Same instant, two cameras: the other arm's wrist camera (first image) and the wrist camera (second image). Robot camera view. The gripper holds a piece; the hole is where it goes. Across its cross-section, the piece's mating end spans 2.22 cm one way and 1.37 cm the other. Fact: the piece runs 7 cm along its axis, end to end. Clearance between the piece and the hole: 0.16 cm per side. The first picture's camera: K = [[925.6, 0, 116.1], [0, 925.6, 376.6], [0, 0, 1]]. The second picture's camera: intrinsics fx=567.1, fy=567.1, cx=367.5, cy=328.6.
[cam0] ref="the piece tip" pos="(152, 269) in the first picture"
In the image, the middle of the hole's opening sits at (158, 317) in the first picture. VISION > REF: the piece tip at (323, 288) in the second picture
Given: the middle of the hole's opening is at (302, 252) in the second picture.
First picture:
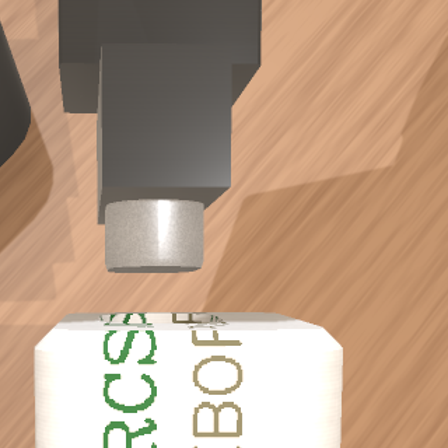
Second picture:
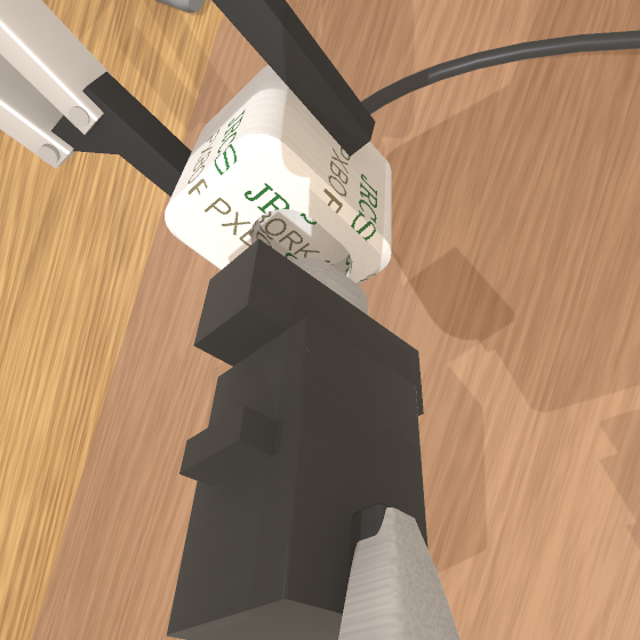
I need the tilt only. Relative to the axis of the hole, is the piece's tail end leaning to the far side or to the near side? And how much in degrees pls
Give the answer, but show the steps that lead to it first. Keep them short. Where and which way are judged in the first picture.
If it were straight, the piece would be seen about 90° from end-on
It's seen about 93° from end-on
Its tail end leans 93 - 90 = 3° to the far side, so its tip points to the near side
=> 3 degrees to the far side
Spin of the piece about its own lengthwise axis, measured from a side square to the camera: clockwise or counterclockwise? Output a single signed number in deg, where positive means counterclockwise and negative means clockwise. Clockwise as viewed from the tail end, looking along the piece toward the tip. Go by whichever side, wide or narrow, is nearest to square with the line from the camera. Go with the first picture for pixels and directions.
+4
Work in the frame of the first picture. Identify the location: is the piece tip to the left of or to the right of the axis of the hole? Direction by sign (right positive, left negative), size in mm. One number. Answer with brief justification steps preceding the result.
Tip at (152, 269), hole at (158, 317)
Gap along the axis ≈ 6.6 mm
Pushed straight in, it lands at (152, 315)
Its miss has a component of 5.8 px left
Scale that way ≈ 7.03 px/mm
Offset = 5.8 / 7.03 = 0.8 mm
=> -0.8
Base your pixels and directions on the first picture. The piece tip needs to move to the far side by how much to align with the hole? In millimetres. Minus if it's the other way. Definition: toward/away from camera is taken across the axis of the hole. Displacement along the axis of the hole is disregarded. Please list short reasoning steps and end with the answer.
The first picture: tip at (152, 269), hole at (158, 317)
The second picture: tip at (323, 288), hole at (302, 252)
Let g be the gap along the axis, d the offset away from the first picture's camera, and s the offset to the right in the first picture
s ≈ -0.8 mm
In the first picture it looks 7.0 mm out along the axis: 1.0 g + 0.06 d = 7.0
In the second picture it looks 6.0 mm across the axis (right is positive): 0.78 d - 0.63 s = 6.0
Solving: g = 6.6 mm, d = 7.0 mm
=> -7.0
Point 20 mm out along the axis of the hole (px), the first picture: (159, 170)
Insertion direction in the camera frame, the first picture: [0.00, 0.99, 0.12]
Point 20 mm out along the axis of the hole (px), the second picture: (291, 316)
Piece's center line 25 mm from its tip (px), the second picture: (318, 380)
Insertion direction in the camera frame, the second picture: [0.03, -0.74, 0.68]
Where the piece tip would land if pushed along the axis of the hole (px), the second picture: (325, 269)
